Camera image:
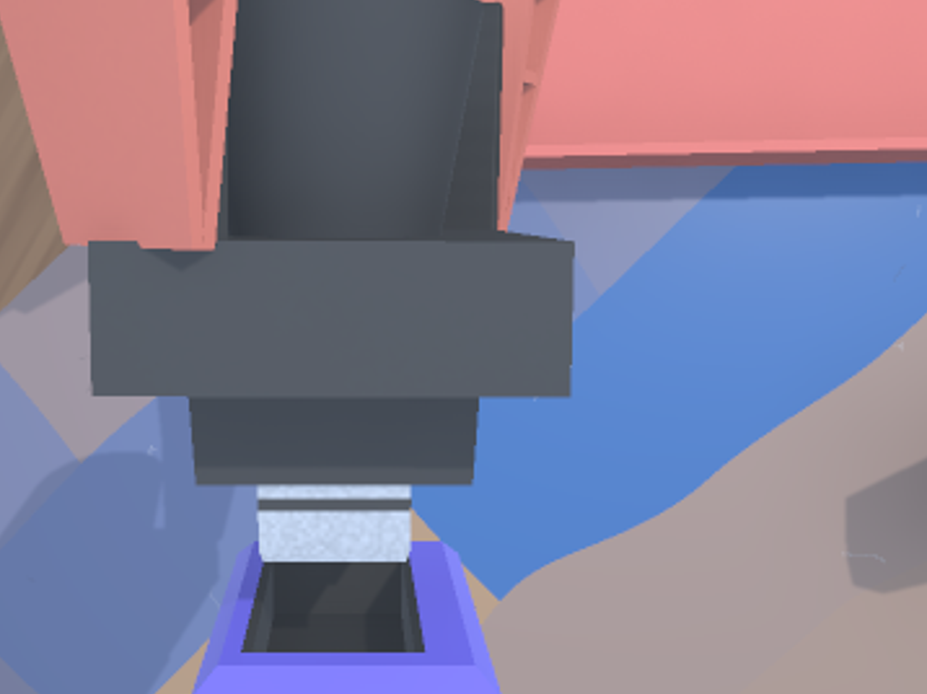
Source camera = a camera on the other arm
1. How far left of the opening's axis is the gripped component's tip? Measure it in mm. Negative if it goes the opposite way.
-0.1

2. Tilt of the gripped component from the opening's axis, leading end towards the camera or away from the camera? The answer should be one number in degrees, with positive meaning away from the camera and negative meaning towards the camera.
0

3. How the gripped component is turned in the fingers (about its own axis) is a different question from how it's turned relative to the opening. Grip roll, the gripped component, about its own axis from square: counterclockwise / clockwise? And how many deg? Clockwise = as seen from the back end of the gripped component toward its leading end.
counterclockwise, 30°

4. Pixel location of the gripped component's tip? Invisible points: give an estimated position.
(336, 521)

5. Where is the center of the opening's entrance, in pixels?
(335, 594)

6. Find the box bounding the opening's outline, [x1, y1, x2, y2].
[250, 551, 415, 648]

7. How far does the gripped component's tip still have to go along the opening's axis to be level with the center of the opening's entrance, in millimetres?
7.9 mm

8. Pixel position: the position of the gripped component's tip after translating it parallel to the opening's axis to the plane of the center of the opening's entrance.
(336, 594)

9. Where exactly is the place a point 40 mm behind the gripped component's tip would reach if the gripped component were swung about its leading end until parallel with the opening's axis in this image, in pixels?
(335, 131)

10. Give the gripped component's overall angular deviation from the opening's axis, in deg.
0°
